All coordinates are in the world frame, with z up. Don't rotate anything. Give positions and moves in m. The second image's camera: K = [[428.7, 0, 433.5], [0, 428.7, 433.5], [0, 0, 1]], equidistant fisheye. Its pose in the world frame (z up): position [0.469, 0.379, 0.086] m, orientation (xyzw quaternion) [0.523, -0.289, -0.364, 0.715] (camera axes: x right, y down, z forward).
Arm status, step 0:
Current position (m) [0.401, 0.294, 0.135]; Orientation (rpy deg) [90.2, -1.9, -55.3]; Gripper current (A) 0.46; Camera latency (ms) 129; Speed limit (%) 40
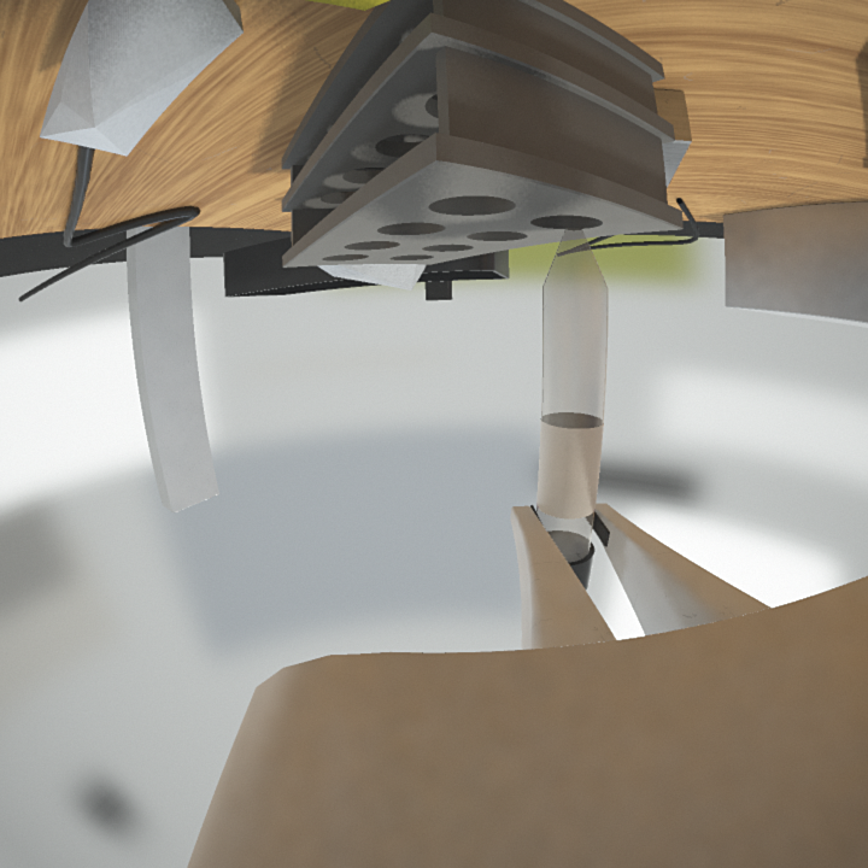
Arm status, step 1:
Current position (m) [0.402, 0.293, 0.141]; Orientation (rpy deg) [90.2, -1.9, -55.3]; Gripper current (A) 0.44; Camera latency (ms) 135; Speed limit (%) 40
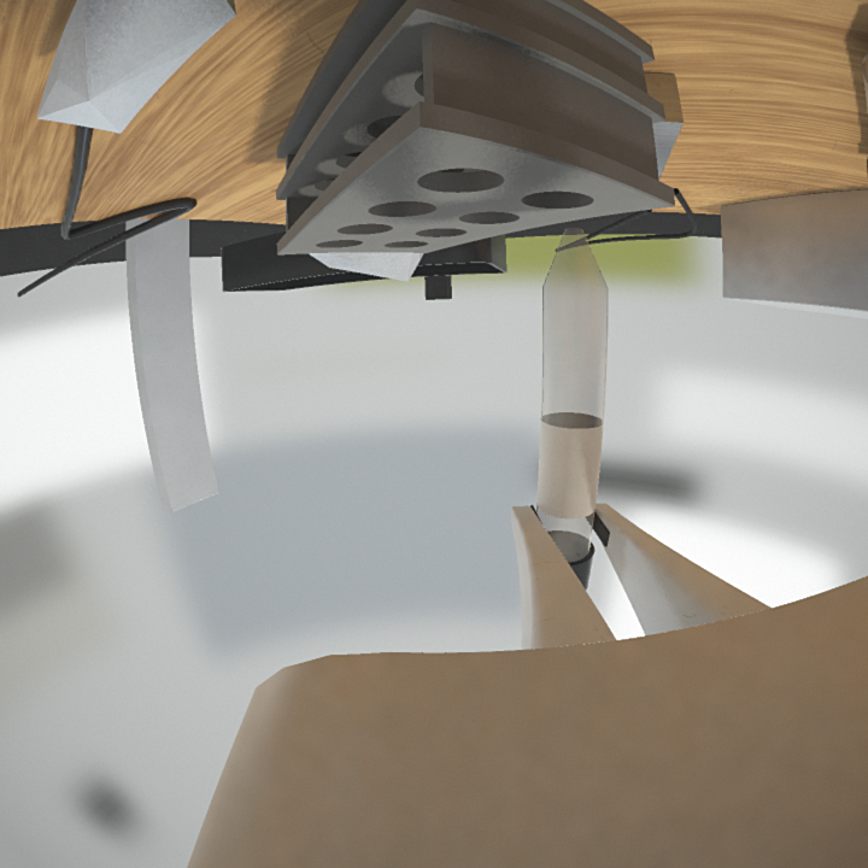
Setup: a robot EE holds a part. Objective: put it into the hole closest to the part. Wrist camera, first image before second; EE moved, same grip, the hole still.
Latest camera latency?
135 ms
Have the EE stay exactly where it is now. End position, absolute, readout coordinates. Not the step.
[0.402, 0.293, 0.141]
